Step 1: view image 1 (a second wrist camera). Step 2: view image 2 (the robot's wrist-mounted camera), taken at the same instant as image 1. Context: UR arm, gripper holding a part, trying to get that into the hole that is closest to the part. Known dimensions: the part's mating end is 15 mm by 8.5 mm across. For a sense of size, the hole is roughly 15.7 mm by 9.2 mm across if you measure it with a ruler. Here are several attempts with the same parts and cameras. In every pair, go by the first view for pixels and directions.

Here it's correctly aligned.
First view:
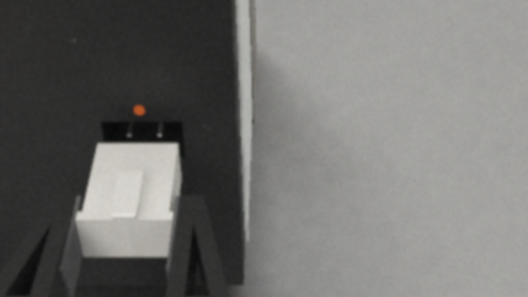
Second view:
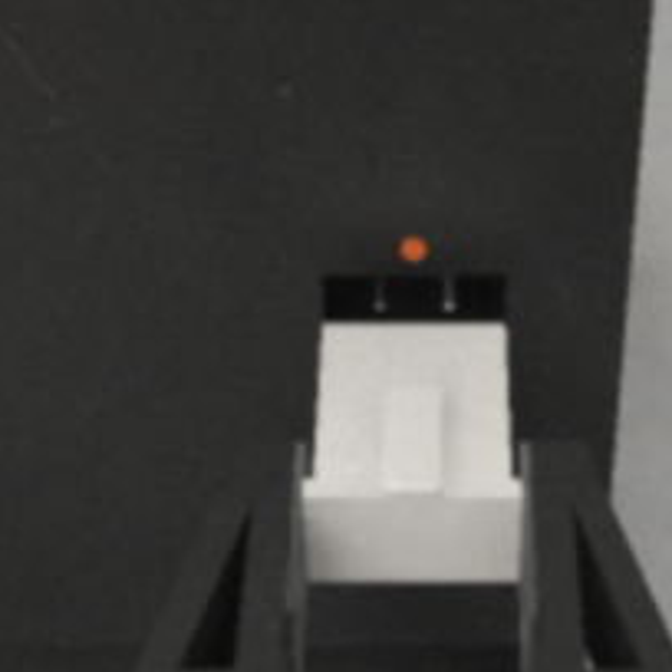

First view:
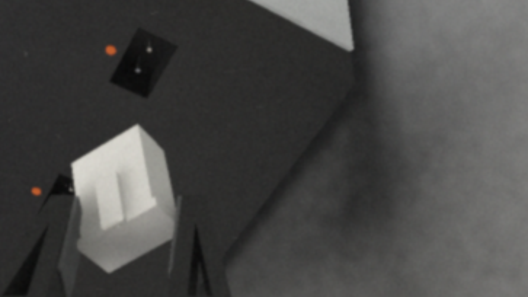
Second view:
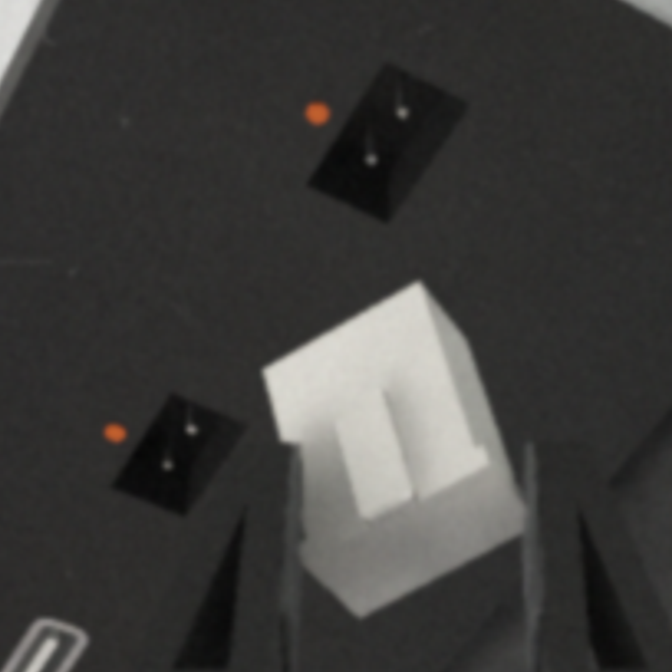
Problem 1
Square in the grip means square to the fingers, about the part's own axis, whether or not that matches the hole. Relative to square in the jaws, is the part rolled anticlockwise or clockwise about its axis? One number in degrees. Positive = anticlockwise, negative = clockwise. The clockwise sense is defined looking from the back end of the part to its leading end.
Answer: 28.1
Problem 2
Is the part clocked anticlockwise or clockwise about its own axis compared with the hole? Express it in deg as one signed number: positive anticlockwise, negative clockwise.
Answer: -30.8
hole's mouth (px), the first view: (143, 64)
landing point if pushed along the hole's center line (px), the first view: (135, 63)
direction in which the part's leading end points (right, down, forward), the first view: [-0.23, -0.75, 0.62]
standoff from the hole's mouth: 31.3 mm

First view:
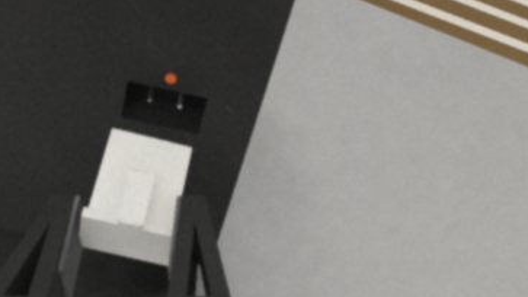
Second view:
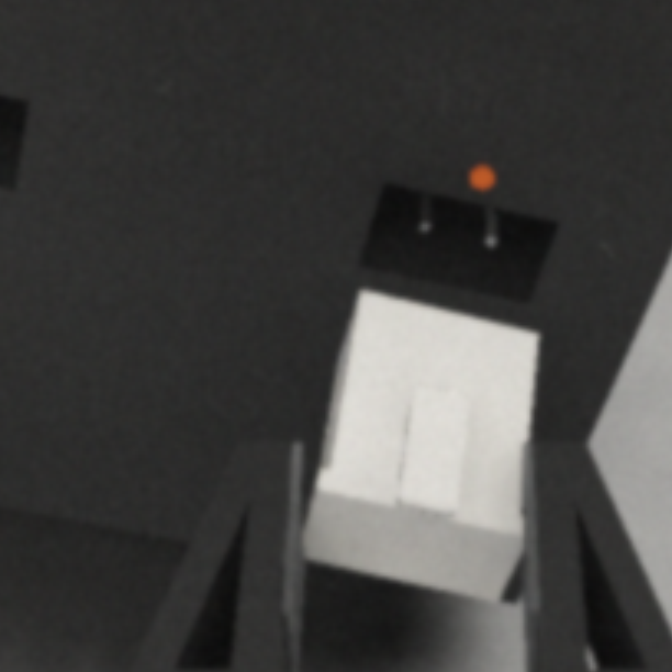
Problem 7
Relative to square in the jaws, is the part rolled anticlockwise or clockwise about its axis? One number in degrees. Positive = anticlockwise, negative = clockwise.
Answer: -13.9
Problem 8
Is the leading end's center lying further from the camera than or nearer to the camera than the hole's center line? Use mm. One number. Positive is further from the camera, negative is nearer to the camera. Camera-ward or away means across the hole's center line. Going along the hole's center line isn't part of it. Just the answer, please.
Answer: 1.9
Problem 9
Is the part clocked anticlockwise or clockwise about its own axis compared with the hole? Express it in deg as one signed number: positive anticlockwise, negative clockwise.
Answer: 1.0
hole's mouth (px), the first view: (163, 108)
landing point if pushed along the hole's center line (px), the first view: (155, 114)
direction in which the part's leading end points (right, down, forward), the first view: [0.10, -0.80, 0.60]
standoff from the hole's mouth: 11.5 mm

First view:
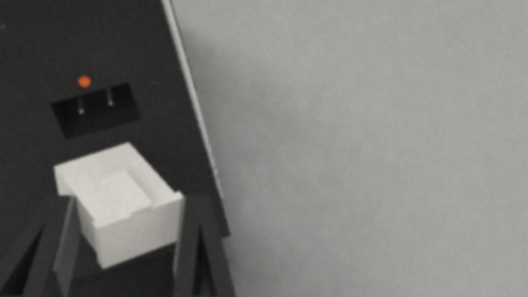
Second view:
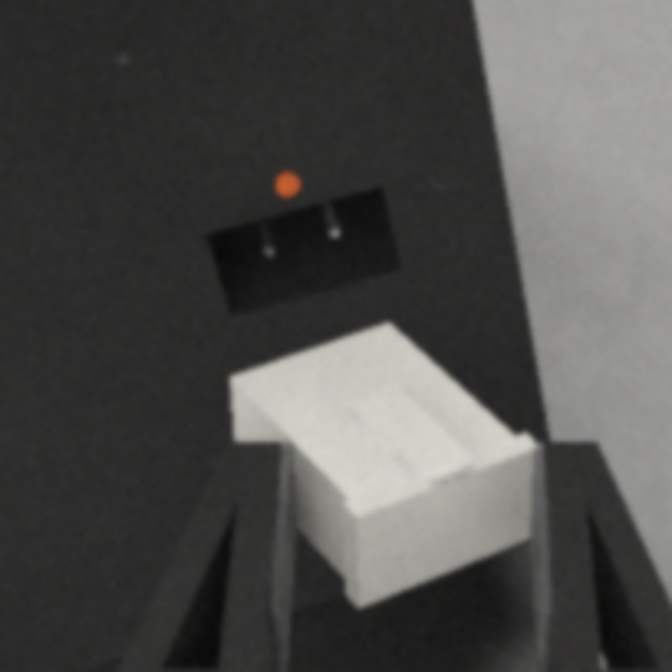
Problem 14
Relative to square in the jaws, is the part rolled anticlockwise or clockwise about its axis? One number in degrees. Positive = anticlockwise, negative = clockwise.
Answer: -0.6
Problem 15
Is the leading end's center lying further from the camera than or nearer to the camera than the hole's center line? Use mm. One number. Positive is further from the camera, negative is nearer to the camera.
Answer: 4.7
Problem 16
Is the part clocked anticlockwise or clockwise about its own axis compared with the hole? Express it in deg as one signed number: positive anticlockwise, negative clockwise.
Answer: -11.9
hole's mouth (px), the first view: (96, 111)
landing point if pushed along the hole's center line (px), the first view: (89, 131)
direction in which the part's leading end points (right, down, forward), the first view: [-0.54, -0.54, 0.64]
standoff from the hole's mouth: 13.2 mm

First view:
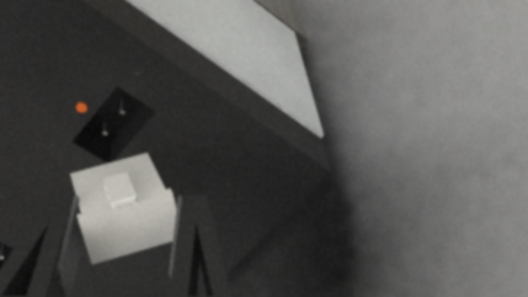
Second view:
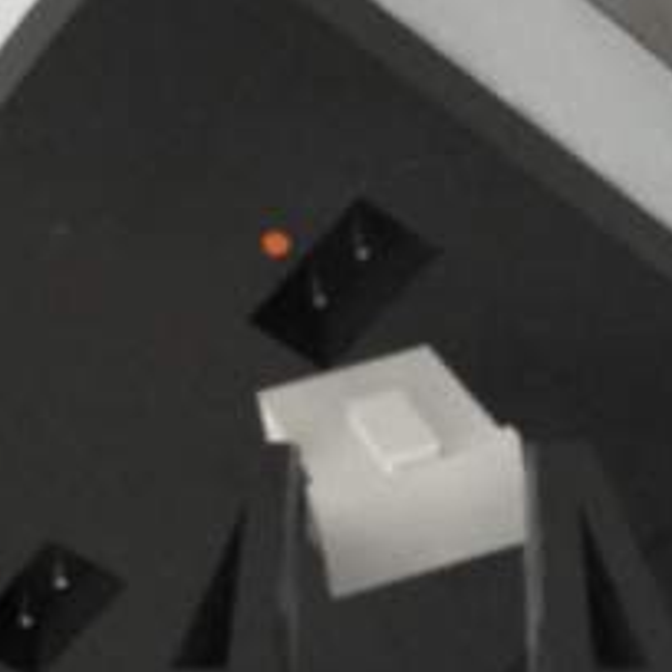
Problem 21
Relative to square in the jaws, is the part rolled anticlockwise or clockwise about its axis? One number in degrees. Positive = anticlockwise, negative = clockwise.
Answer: 9.5
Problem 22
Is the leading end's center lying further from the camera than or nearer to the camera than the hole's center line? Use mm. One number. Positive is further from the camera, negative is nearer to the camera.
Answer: 6.1
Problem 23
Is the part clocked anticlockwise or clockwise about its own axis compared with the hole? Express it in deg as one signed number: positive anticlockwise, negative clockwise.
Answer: -41.9
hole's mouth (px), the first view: (113, 126)
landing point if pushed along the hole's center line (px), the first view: (115, 153)
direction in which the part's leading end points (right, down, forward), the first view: [-0.30, -0.43, 0.85]
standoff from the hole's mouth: 10.5 mm
